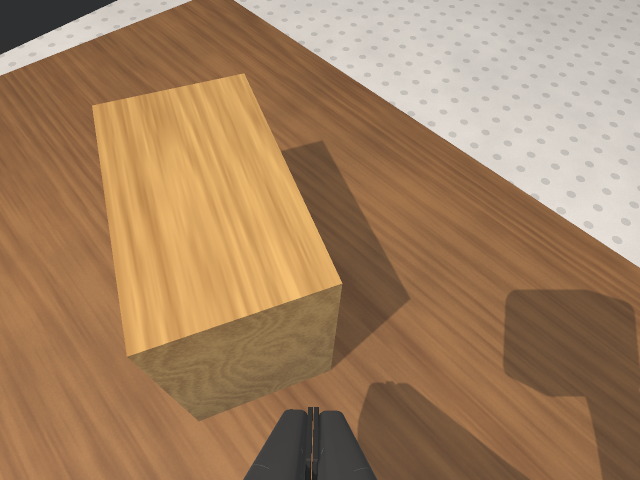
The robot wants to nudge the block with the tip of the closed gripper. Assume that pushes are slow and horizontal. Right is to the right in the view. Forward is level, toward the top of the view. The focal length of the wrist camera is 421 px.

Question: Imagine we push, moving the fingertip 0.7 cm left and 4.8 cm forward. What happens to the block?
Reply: It slides, and turns counterclockwise by about 10° (seen from above).
